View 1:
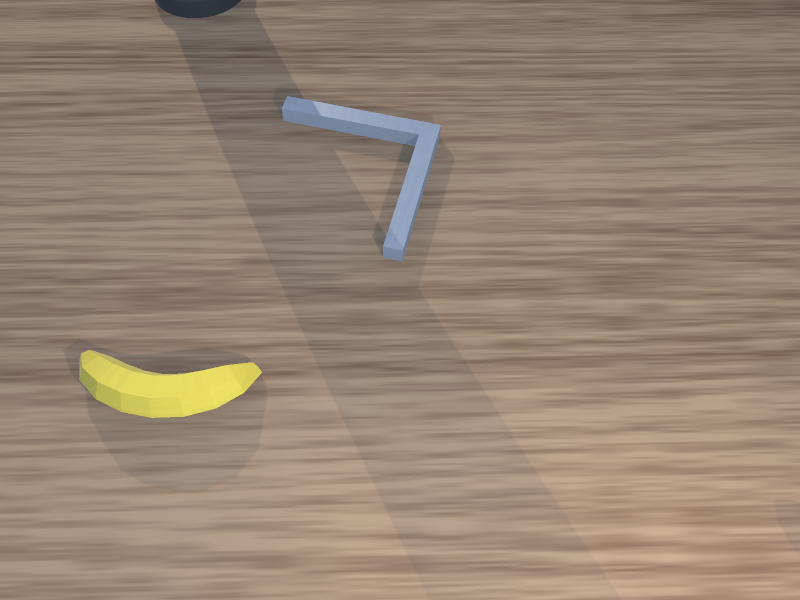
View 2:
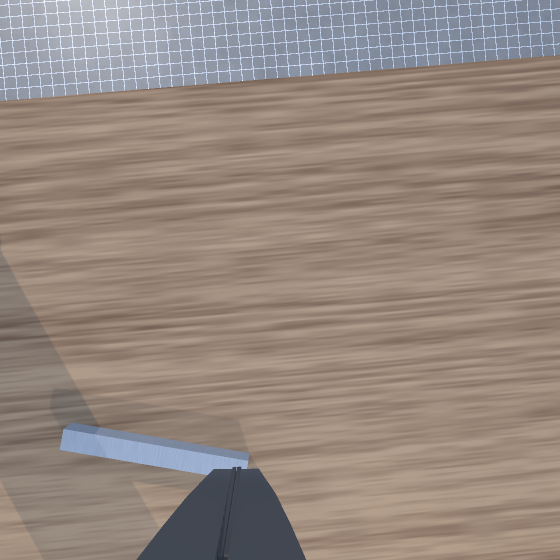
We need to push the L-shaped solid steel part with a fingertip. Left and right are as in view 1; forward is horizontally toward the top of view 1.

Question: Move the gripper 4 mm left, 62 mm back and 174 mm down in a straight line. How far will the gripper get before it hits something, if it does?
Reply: All the way
